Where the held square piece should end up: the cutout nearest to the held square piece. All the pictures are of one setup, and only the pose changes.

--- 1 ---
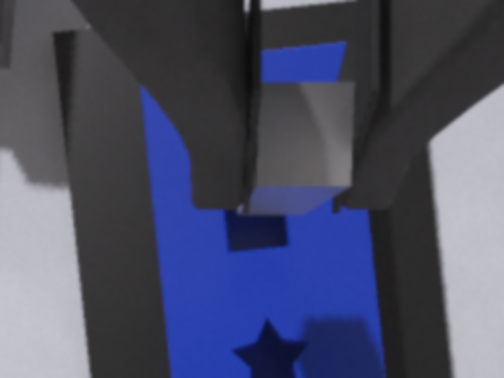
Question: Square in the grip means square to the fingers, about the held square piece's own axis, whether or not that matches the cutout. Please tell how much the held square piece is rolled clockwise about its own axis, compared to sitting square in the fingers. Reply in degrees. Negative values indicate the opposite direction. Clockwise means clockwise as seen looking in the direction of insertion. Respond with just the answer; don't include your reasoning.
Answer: +0.1
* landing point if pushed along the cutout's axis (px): [264, 224]

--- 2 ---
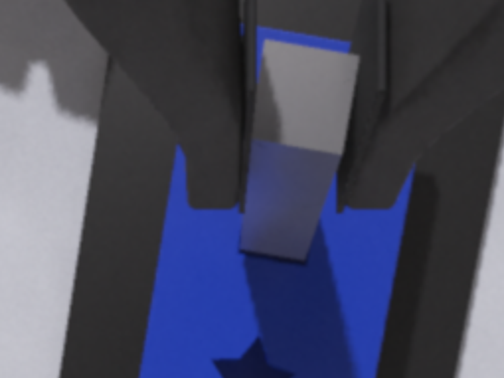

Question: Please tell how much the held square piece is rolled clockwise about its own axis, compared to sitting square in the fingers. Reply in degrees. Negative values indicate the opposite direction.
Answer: +9.8
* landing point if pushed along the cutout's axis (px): [277, 224]
